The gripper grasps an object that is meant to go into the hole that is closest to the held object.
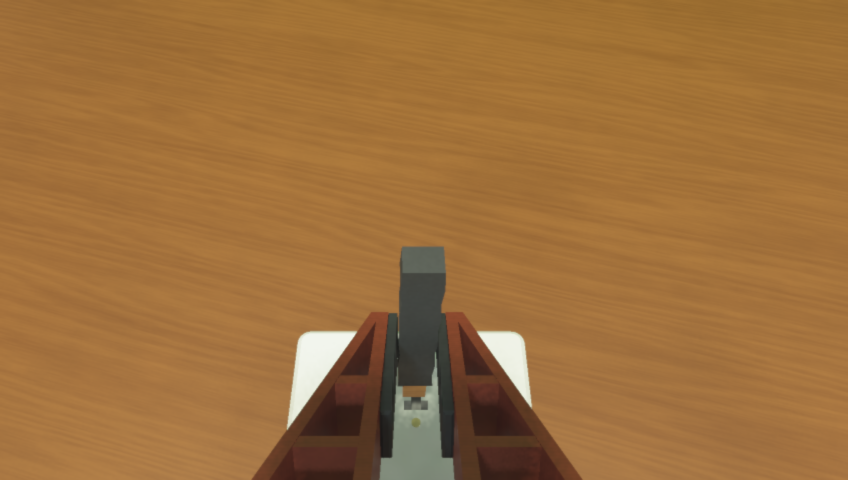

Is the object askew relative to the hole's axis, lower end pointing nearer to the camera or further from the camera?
Nearer
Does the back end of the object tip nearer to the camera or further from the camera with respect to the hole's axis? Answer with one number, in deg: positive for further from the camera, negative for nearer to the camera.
2.3
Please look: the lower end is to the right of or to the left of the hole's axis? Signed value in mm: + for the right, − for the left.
-0.6
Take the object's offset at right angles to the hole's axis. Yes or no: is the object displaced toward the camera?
Yes
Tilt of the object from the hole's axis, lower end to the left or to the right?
Left
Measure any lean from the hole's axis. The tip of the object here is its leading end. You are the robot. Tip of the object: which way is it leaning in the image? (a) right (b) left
b
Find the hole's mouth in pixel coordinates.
(416, 398)
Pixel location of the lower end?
(413, 386)
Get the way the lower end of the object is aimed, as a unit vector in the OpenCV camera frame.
[-0.04, 0.61, 0.79]
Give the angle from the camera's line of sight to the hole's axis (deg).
20.2°
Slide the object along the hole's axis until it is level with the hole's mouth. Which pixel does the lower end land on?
(413, 403)
